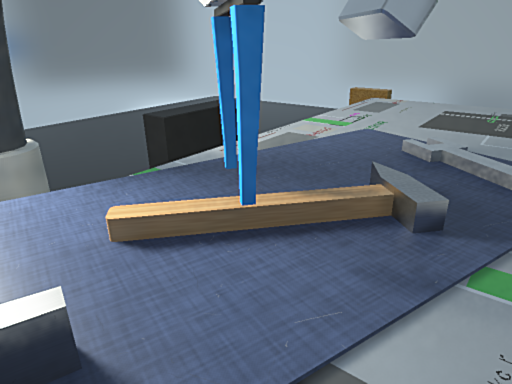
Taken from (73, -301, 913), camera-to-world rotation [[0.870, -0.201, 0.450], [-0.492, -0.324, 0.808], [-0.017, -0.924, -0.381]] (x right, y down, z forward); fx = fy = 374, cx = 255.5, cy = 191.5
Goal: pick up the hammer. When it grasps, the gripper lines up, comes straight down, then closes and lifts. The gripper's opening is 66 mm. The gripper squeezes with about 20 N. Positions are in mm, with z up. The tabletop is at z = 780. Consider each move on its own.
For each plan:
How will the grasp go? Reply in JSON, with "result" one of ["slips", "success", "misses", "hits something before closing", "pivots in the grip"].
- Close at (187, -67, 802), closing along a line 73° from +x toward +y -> {"result": "misses"}
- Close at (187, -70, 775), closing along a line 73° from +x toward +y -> {"result": "hits something before closing"}
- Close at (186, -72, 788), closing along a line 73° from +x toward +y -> {"result": "pivots in the grip"}
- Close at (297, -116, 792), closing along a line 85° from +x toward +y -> {"result": "hits something before closing"}
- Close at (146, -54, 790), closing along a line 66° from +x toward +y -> {"result": "pivots in the grip"}
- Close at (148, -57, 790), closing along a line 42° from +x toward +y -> {"result": "pivots in the grip"}
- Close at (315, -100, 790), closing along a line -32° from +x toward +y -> {"result": "success"}
